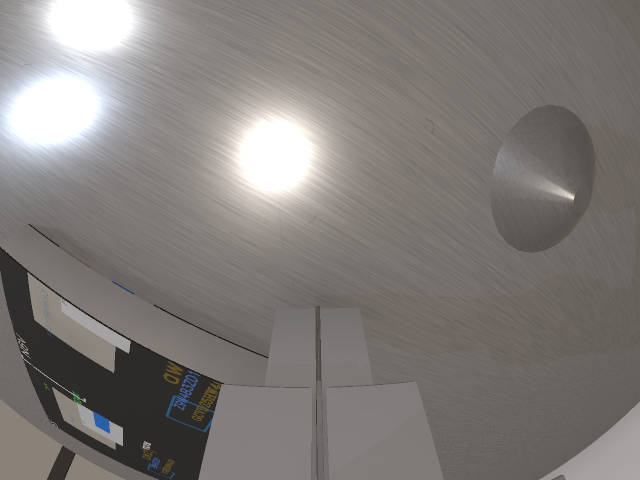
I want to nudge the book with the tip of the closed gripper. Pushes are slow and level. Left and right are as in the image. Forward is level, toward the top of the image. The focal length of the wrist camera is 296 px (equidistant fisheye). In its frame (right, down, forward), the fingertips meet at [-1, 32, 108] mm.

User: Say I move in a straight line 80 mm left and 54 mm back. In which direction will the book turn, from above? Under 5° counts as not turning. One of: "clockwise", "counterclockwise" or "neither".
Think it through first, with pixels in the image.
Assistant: The push goes from [317, 326] to [169, 391].
In the image, it goes mostly left.
The center of mass is at [118, 410].
The push's line passes through the center of mass.
Pushing left, through the center of mass, slides it with almost no turn.
Answer: neither
